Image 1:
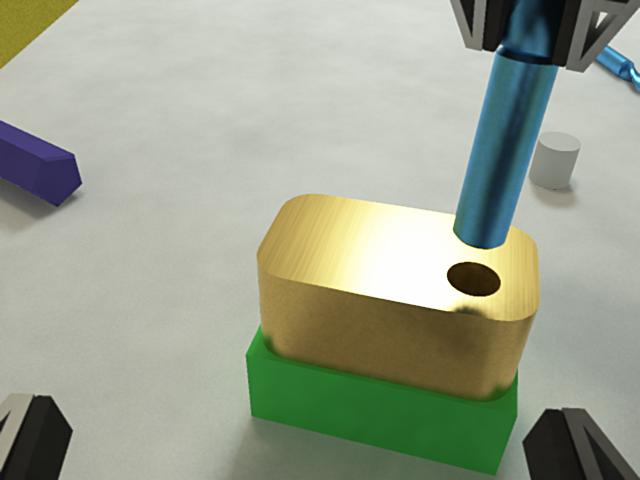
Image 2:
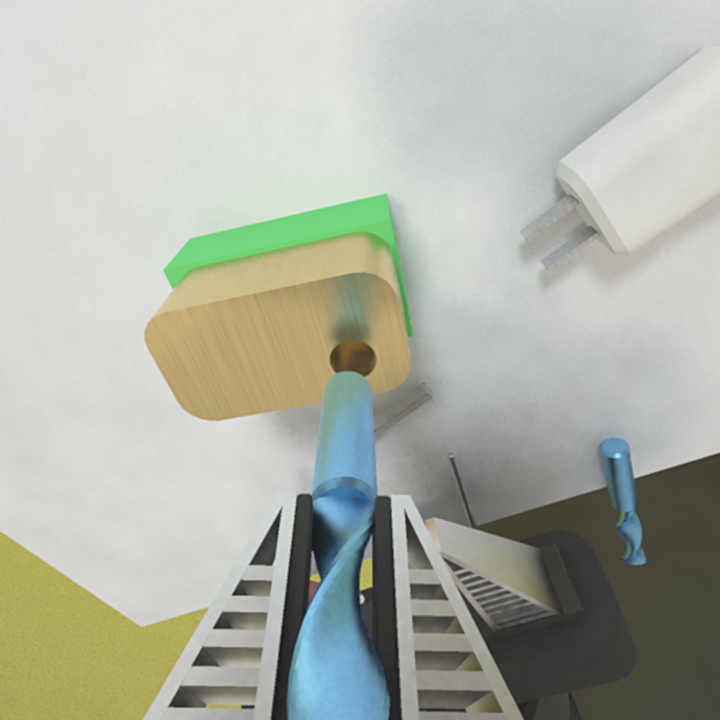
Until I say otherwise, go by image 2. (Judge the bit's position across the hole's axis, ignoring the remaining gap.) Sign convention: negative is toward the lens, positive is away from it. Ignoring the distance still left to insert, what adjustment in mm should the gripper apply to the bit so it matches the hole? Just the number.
-0.8
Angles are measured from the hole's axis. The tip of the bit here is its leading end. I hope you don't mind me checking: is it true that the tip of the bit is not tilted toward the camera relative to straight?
Yes
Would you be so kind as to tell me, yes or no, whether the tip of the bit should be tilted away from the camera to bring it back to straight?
No
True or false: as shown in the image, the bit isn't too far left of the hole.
False
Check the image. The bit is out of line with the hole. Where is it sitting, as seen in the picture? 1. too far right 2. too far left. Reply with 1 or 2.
2
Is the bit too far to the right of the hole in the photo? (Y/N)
N
